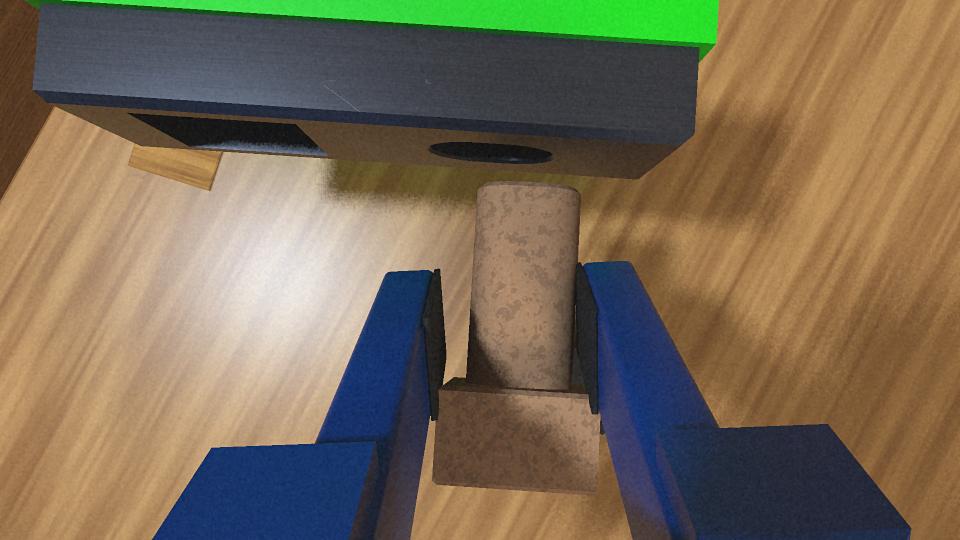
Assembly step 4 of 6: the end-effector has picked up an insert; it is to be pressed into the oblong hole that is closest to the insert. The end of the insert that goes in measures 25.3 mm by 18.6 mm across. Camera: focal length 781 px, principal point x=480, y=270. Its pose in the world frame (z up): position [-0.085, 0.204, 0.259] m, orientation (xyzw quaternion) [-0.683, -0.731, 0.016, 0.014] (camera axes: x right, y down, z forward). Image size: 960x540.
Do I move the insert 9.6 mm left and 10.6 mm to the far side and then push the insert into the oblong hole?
No. That move goes the wrong way. Swing the insert's tail end 2 degrees to the far side, pivoting on its tip. Twist it 2 degrees clockwise, as seen from its tail end. Move the insert 9.6 mm left and 10.6 mm to the near side. Then guide it straight in.
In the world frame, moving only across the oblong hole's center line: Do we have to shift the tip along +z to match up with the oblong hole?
Yes
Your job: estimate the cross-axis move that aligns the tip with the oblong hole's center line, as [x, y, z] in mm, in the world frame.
[0.0, -9.8, 10.4]
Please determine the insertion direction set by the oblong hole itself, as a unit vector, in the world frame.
[-1.00, 0.00, 0.00]
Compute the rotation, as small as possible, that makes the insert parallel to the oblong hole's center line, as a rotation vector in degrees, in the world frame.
[0, 2, 0]
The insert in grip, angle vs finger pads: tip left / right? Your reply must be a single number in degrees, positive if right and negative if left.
6
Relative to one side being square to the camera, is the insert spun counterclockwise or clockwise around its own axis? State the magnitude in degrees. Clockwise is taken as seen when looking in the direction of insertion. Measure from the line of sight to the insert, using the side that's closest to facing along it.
Clockwise, 1 degree
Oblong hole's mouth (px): x=491, y=153
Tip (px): x=529, y=188
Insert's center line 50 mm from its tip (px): x=518, y=394
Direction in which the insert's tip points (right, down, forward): [0.06, -0.99, 0.08]
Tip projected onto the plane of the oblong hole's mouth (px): x=530, y=164
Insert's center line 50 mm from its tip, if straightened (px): x=515, y=393
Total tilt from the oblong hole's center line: 2 degrees
